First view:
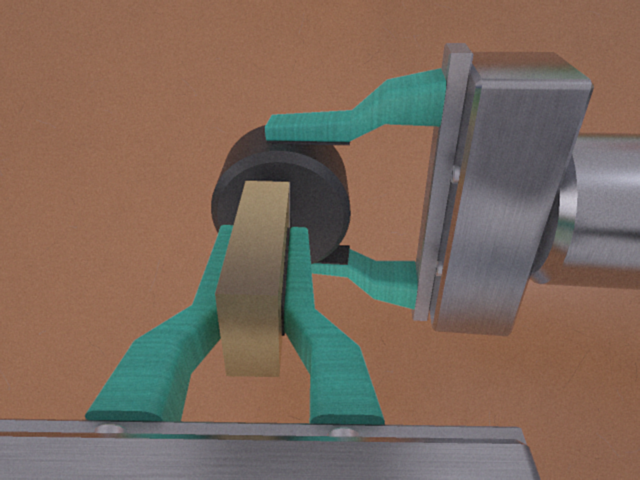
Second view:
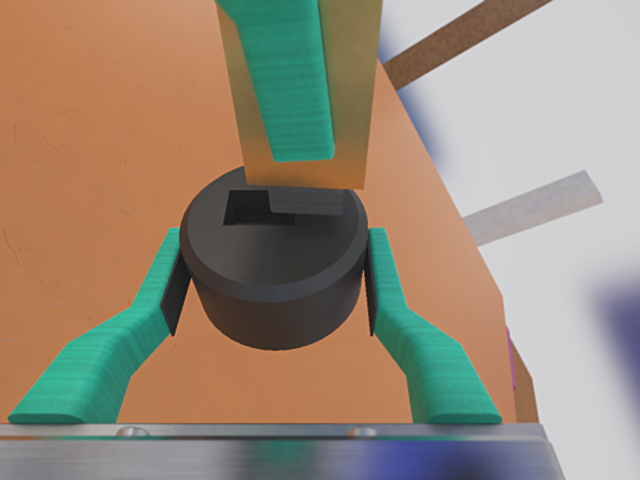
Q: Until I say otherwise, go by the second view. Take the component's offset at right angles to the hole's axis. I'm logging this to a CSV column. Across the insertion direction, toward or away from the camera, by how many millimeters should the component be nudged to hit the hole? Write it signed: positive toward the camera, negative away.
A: -2.0

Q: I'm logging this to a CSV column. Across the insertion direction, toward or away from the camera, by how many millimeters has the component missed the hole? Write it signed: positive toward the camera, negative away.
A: 2.0

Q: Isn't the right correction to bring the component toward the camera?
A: No

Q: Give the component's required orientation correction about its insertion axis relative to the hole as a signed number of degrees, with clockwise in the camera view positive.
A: -4°

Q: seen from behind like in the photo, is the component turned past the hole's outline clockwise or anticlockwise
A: clockwise

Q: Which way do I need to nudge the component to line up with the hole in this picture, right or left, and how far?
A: Left, 11.2 mm
